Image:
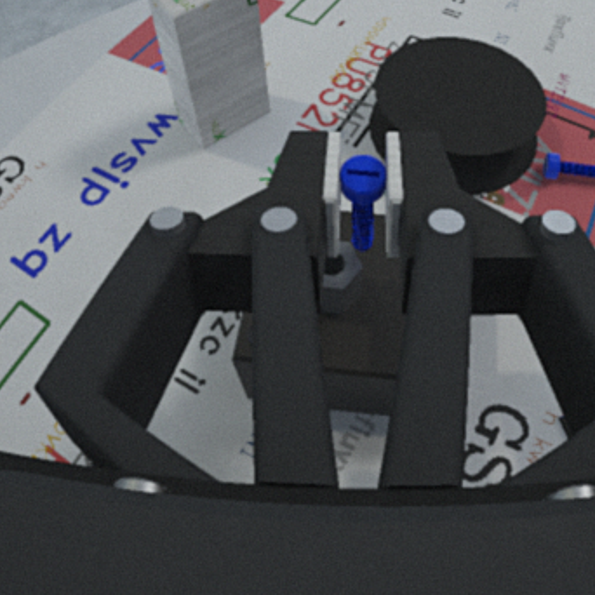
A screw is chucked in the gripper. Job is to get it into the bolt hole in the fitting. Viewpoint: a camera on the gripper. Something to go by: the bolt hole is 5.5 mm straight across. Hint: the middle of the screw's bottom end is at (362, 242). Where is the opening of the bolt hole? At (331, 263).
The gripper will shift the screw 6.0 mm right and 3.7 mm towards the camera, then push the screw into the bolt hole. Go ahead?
No. That move goes the wrong way. Swing the screw's back end 8.5° away from the camera, pivoting on its lower end. Move the screw 6.0 mm left and 3.7 mm towards the camera. Then slide it straight in.

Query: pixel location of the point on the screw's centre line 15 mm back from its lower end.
(362, 206)

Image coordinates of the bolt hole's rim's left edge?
(317, 263)

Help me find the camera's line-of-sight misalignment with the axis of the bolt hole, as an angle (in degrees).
31.7

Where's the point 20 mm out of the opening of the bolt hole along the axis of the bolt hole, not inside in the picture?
(329, 200)

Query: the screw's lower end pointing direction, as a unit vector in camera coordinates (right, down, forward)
[0.03, 0.48, 0.88]

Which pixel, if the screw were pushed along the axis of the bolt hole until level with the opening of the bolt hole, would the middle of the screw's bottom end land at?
(362, 247)

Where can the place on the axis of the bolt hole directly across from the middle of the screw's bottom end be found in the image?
(331, 258)
